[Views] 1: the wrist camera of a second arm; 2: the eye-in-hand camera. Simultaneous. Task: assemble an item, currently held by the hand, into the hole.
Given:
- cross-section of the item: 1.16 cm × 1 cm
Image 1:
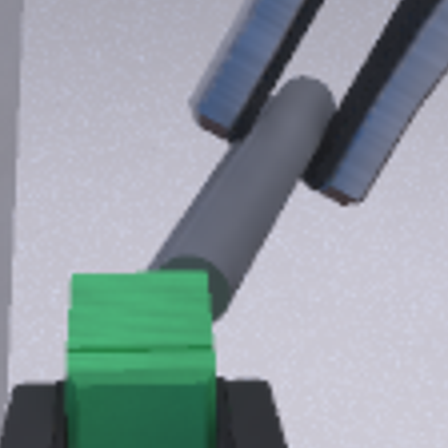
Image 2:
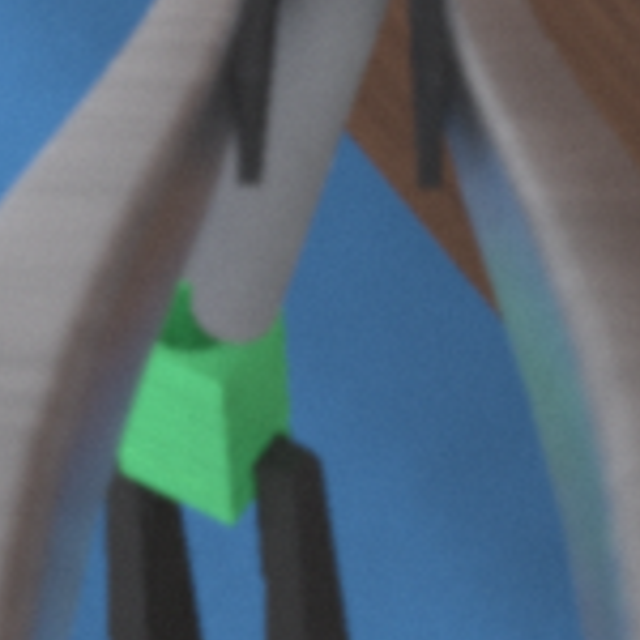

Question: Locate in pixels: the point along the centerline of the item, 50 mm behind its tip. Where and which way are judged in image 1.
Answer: (278, 149)
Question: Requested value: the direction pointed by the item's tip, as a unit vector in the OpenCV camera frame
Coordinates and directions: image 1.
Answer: [-0.28, 0.48, -0.83]
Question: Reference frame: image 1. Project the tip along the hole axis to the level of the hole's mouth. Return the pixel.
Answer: (193, 314)
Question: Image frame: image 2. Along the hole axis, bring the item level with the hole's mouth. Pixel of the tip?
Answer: (238, 343)
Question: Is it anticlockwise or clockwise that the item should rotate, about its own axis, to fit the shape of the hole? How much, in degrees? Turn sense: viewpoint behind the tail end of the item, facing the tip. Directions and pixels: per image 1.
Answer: 0°
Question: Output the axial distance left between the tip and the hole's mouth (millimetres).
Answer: 6.2 mm
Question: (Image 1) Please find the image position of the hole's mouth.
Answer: (139, 320)
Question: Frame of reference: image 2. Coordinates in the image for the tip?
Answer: (235, 304)
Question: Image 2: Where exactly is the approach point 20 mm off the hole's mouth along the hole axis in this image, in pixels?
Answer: (182, 188)
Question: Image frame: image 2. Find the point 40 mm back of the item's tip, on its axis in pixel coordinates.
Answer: (312, 68)
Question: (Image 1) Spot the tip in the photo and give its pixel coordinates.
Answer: (191, 291)
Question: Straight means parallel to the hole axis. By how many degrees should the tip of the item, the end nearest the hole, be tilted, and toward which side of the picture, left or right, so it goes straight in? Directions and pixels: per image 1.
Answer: 17° to the right
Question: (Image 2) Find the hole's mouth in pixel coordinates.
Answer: (194, 319)
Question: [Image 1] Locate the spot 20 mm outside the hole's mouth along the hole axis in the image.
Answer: (138, 250)
